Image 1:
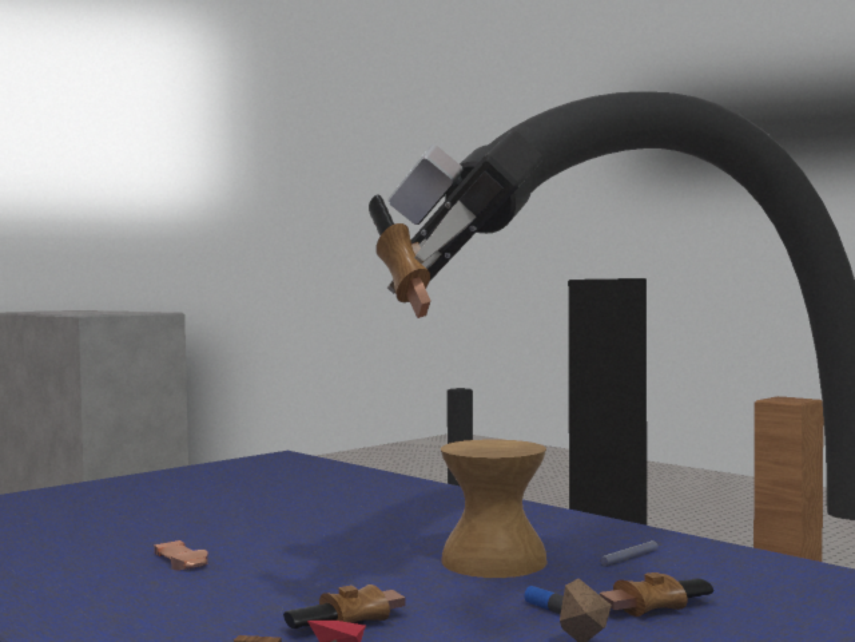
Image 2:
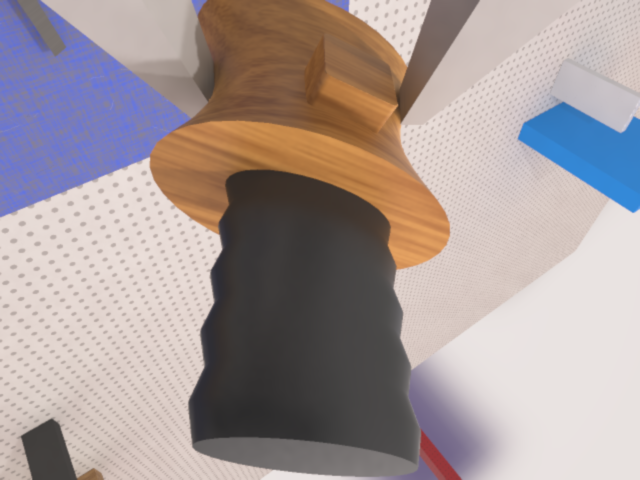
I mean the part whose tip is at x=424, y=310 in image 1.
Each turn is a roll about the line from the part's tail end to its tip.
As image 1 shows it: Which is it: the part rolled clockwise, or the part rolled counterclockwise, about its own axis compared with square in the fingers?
Counterclockwise
